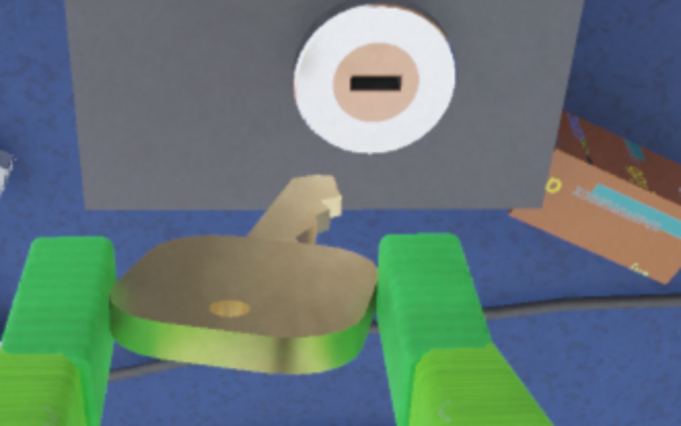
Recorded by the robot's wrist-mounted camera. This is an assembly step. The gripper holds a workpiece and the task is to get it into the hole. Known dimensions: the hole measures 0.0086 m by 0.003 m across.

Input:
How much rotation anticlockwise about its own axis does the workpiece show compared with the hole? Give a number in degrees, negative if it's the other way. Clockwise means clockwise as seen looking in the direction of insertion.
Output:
1
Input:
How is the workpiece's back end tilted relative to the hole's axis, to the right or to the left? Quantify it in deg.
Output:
Left, 11°
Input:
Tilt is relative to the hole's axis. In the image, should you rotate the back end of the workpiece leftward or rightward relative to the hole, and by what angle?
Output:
Rightward, 11°
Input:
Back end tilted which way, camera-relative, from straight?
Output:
Toward the camera.
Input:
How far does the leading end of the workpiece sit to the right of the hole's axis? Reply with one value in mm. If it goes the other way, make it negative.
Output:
-11.3
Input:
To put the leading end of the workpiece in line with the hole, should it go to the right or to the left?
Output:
Right
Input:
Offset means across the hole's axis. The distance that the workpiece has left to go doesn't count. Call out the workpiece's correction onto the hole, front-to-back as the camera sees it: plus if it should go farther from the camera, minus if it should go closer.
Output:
-4.0 mm
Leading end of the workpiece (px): (324, 184)
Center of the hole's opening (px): (375, 83)
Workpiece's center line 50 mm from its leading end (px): (236, 315)
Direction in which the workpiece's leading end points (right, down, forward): [0.22, -0.31, 0.93]
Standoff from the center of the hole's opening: 21.0 mm
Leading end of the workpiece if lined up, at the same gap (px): (394, 144)
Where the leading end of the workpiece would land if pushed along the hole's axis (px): (313, 120)
